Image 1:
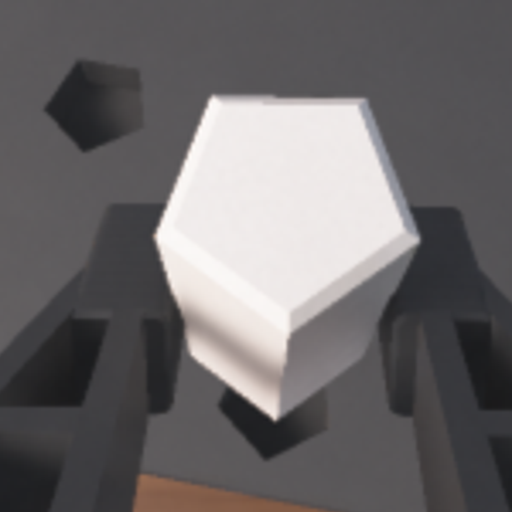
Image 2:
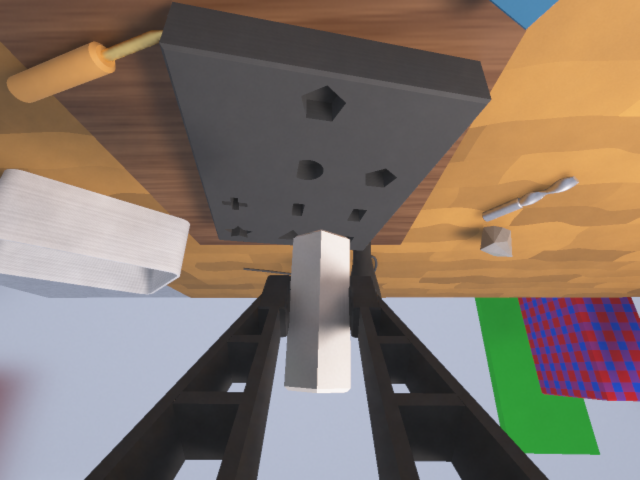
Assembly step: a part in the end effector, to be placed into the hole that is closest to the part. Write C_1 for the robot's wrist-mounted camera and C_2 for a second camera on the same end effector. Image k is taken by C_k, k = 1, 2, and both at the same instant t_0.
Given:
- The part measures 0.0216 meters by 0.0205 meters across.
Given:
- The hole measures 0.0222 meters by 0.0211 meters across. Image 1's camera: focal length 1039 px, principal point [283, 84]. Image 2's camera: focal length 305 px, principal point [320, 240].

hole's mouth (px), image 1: [276, 398]
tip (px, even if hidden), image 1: [277, 330]
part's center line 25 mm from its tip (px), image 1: [281, 282]
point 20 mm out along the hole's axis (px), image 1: [276, 384]
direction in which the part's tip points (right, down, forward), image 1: [-0.02, 0.42, 0.91]
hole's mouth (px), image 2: [322, 105]
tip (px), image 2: [321, 239]
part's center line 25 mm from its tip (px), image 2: [319, 302]
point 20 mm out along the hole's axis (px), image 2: [322, 137]
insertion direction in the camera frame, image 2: [0.01, -0.92, 0.40]
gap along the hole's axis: 72.1 mm
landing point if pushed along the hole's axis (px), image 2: [322, 105]
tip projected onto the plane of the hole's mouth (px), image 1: [278, 398]
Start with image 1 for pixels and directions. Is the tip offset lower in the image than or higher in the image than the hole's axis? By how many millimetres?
0.0 mm
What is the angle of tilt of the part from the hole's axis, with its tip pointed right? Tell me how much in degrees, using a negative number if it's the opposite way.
-1
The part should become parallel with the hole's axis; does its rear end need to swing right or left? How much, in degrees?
1 degree left
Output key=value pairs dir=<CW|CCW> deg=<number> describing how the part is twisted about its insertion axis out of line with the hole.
dir=CCW deg=10
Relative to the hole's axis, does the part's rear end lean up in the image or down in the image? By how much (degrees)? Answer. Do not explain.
1 degree up
